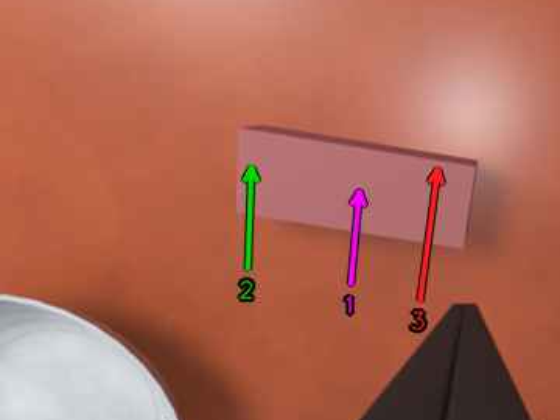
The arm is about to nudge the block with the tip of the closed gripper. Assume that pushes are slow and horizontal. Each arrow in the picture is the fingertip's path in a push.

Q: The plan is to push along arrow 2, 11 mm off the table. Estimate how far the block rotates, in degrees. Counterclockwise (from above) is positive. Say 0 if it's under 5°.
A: -17

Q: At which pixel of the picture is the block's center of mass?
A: (360, 185)

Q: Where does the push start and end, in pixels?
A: From (247, 268) to (251, 167)
